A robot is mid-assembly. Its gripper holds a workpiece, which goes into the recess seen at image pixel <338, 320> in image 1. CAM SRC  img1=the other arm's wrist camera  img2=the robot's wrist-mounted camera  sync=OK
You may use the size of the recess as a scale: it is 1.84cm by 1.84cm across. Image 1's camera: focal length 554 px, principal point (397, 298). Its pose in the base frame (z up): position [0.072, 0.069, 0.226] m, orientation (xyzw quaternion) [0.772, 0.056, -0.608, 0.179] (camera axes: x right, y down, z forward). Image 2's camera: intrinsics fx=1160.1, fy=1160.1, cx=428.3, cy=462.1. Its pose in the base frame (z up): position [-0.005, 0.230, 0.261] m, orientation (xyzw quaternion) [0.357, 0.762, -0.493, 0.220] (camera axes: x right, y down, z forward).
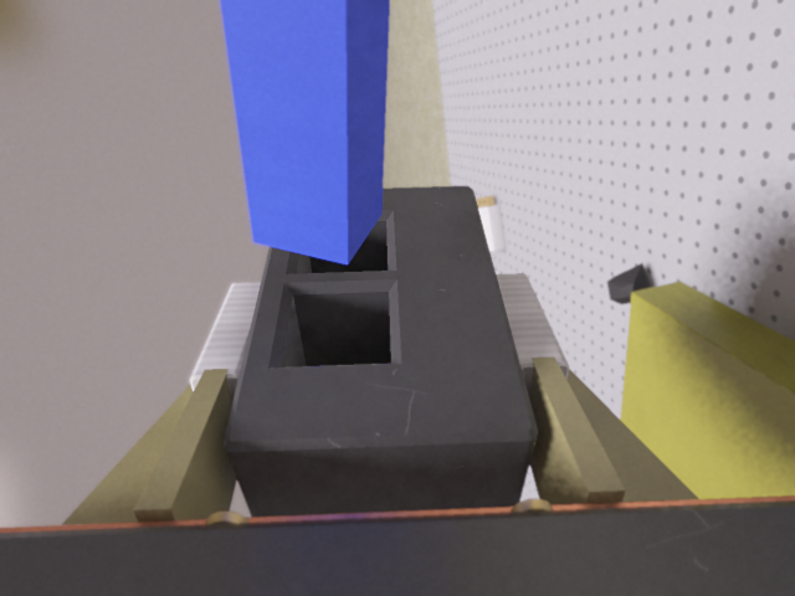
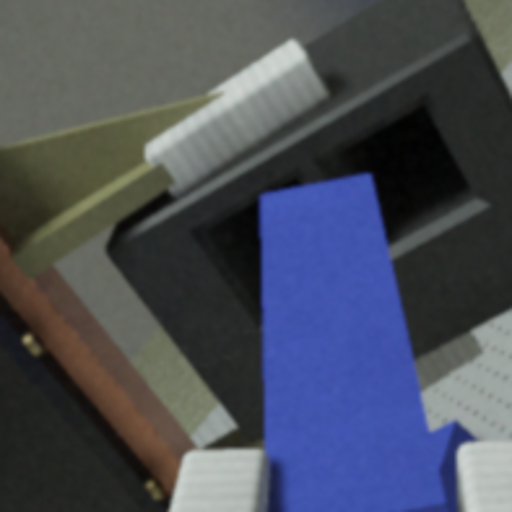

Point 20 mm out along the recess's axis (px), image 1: (326, 226)
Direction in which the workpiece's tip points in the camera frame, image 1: [-0.05, 0.77, 0.64]
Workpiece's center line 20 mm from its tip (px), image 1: (316, 118)
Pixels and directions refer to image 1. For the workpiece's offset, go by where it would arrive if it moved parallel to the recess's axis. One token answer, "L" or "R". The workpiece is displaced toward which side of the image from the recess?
L
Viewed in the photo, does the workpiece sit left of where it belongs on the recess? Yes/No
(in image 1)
Yes
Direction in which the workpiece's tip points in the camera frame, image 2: [-0.12, -0.57, 0.81]
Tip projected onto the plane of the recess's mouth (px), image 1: (327, 280)
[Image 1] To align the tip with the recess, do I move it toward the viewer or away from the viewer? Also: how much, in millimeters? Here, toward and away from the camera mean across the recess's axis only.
11 mm toward
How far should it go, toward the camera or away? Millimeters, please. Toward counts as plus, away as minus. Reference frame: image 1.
+11 mm
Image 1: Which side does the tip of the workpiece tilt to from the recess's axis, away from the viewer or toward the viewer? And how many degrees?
1° toward
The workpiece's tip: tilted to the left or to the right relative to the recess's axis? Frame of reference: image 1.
Left
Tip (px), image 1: (320, 227)
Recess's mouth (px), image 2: (279, 252)
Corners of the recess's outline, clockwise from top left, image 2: (203, 234), (295, 180), (353, 270), (263, 320)
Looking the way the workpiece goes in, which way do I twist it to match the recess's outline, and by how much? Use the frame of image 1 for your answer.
Counterclockwise, 20°
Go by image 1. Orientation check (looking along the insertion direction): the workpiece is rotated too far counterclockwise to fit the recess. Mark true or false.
False
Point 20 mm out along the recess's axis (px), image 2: (273, 301)
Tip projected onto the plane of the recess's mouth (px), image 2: (327, 208)
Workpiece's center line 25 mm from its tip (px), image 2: (336, 307)
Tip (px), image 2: (327, 235)
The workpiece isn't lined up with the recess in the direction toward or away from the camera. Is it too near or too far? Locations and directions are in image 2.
Too near
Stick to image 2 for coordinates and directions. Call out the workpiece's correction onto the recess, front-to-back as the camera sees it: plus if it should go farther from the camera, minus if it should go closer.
+9 mm
